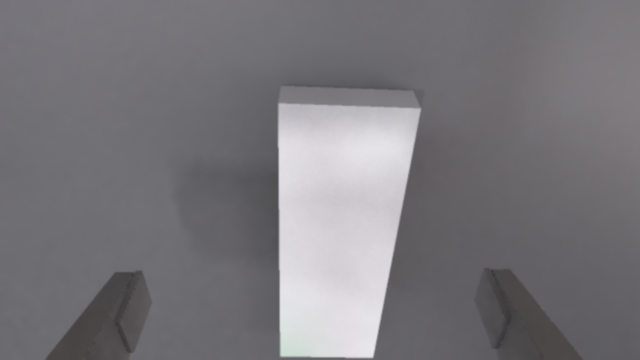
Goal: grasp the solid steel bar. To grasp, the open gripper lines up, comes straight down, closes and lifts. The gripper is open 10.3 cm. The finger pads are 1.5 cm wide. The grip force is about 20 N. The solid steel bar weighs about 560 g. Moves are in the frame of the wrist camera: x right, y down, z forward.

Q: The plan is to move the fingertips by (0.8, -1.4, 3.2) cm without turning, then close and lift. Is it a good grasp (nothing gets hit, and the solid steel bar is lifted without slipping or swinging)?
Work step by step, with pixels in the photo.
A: Open fingertips: (201, 230) and (470, 229)
Their height above the table: 0.7 cm
Way in: clear.
The fingers overlap it by 0.6 cm from their tips.
Width at the pads: 4.3 cm
Once gripped, the pads press on it head-on.
Weight: about 560 g
Center of mass: (335, 246), 0.9 cm horizontally from the middle of where it's gripped
The pads can hold that.
Answer: Yes.
